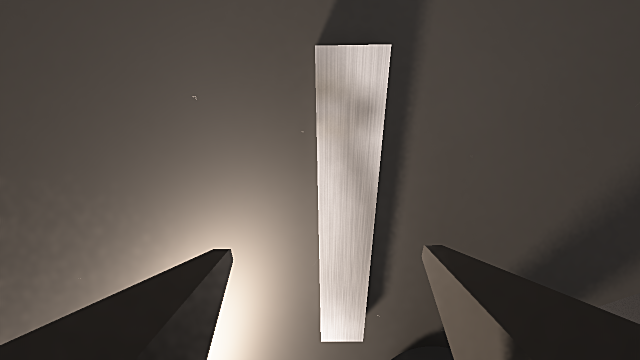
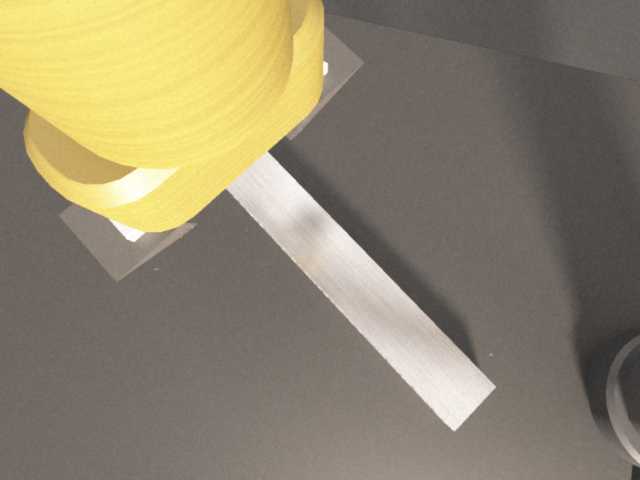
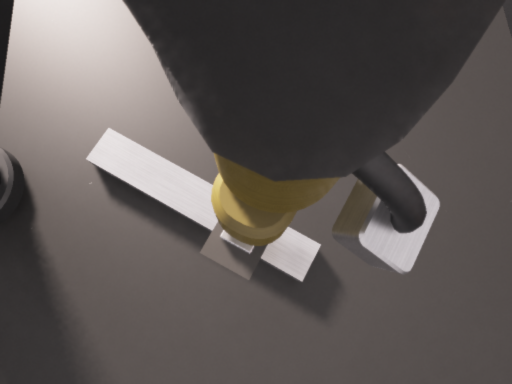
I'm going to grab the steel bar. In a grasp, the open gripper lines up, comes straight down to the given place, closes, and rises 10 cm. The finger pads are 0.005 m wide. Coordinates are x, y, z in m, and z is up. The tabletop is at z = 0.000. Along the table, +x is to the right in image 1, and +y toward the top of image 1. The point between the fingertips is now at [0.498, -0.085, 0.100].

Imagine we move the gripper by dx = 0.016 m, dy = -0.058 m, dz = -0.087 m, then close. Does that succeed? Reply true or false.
true
